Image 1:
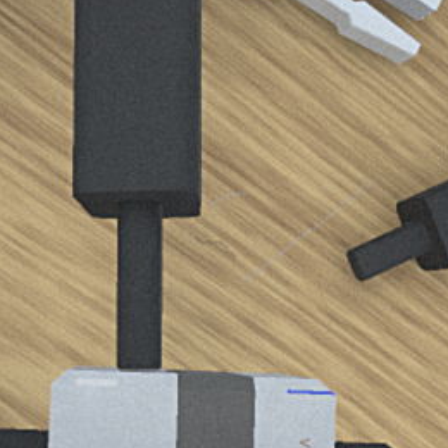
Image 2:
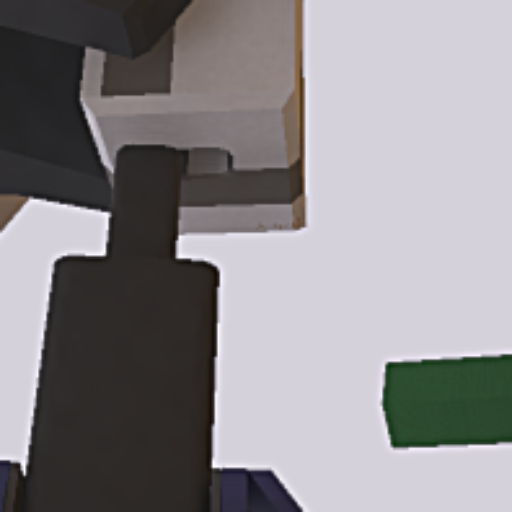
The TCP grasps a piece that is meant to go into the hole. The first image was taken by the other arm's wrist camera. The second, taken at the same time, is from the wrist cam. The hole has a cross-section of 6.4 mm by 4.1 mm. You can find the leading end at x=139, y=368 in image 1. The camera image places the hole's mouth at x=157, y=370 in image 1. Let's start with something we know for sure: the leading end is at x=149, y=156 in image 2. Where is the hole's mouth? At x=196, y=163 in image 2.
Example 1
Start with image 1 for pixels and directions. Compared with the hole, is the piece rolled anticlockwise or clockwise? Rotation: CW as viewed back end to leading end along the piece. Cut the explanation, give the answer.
clockwise
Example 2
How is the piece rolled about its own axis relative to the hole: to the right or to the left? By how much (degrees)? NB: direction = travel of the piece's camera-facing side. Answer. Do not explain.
7° left
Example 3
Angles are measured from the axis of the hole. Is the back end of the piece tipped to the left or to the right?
left
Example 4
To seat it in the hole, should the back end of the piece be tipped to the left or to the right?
right
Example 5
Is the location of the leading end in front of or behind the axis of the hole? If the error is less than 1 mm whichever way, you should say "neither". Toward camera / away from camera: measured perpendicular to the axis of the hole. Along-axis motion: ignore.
in front
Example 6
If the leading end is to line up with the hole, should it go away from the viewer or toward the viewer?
away
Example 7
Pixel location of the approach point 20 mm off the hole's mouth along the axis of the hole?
x=165, y=141
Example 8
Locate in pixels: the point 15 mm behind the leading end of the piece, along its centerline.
x=140, y=186
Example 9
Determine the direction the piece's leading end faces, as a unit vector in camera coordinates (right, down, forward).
[-0.01, 1.00, -0.04]
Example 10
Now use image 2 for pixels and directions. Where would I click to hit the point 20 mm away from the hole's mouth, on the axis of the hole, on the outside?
x=186, y=371
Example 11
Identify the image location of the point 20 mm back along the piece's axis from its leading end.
x=132, y=362
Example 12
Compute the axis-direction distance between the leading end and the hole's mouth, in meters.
0.0002
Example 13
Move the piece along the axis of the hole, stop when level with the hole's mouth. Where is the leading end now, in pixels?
x=149, y=154
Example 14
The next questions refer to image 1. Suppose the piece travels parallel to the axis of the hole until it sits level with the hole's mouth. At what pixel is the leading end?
x=139, y=371
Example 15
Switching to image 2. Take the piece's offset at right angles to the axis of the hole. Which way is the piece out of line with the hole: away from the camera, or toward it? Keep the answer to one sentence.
It is out of line toward the camera.
